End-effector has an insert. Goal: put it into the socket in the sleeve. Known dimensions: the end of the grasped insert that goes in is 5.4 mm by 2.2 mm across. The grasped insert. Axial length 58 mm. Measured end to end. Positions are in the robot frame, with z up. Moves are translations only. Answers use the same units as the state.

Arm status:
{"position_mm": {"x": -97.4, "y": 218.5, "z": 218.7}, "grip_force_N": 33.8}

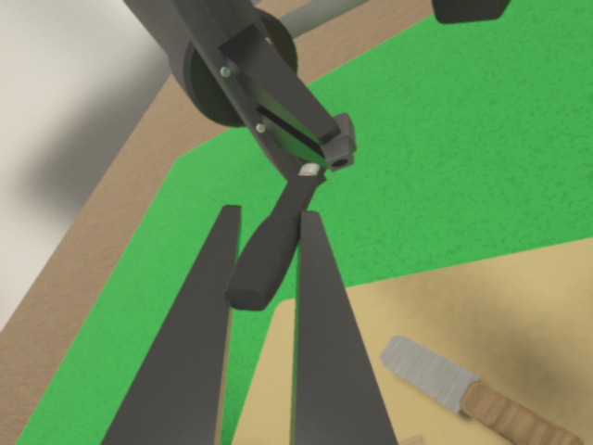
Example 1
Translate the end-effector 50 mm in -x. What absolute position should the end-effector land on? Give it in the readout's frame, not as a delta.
{"x": -147.4, "y": 218.5, "z": 218.7}
